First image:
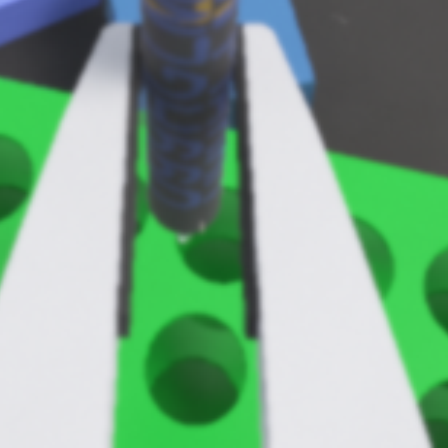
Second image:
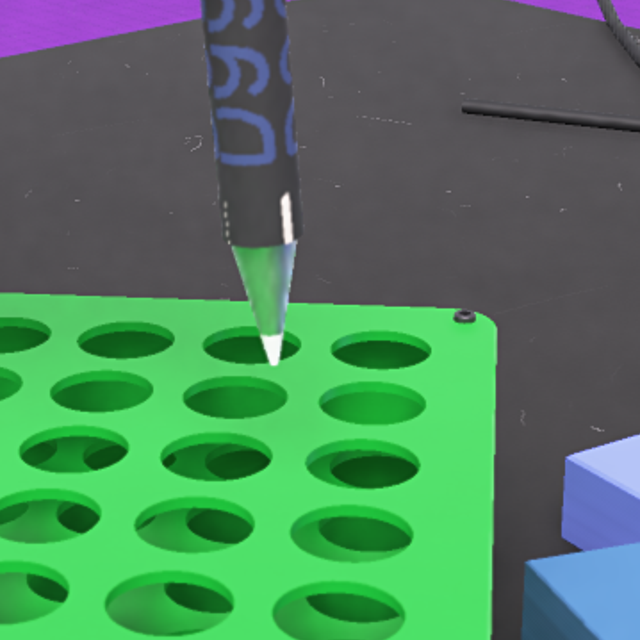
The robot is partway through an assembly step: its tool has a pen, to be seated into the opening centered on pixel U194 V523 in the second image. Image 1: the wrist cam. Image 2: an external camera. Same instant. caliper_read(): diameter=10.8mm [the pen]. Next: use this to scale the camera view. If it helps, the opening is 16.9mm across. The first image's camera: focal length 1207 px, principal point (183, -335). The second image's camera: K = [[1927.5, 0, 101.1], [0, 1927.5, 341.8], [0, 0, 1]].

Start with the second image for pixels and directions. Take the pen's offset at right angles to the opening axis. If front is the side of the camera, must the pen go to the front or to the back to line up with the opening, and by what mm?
To the front, 3.2 mm.
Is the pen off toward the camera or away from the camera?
away from the camera
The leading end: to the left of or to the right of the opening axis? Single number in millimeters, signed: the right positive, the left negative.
11.3
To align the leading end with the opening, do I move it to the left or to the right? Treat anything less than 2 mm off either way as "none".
Left
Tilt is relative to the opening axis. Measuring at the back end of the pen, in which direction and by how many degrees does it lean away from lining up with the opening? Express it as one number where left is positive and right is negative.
+4.2°
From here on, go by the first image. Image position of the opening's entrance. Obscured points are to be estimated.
(195, 367)
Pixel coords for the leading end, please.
(183, 238)
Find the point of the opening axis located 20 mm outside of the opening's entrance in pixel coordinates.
(197, 324)
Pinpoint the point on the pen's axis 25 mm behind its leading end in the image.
(184, 180)
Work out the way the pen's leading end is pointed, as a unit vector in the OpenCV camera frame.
[-0.01, 0.68, 0.74]
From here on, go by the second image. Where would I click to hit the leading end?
(274, 363)
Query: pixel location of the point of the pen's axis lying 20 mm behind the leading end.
(262, 225)
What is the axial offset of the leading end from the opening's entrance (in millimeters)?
22.8
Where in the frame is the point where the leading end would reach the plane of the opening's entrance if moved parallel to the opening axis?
(275, 512)
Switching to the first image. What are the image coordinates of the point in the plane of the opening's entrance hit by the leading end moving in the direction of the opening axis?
(182, 292)
